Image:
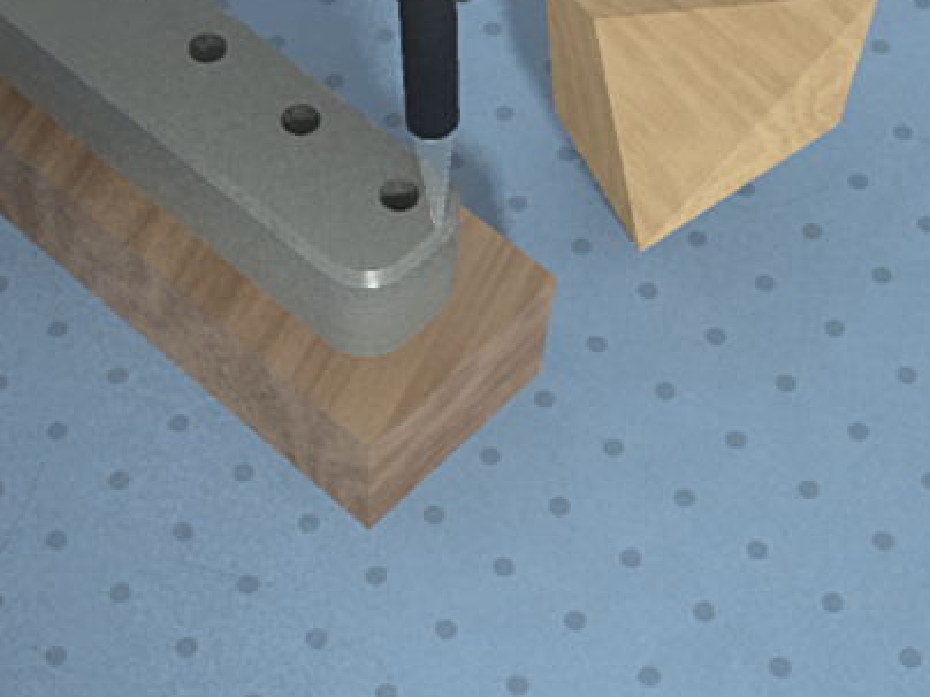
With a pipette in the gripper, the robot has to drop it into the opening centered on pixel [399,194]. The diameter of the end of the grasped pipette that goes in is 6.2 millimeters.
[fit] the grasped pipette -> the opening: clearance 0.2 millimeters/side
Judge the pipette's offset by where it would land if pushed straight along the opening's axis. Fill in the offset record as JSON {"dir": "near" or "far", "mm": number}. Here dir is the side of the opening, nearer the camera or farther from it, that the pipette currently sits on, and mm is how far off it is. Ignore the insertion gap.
{"dir": "near", "mm": 10.4}
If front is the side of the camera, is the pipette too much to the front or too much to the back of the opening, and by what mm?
Too much to the front, 10.4 mm.
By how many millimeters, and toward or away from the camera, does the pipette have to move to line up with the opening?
10.4 mm away from the camera.
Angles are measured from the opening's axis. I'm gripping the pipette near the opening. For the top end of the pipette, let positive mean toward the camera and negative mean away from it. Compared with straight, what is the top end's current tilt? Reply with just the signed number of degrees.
-4
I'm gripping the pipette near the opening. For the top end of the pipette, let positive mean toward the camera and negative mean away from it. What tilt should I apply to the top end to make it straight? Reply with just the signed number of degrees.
4
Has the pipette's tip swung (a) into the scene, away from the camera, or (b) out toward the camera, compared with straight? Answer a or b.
b
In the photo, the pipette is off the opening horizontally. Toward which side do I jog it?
The left side
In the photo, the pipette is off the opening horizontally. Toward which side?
The right side
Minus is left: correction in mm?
-6.3 mm
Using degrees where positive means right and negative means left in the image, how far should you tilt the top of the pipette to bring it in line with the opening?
5°
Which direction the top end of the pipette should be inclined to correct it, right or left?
It should be inclined to the right.
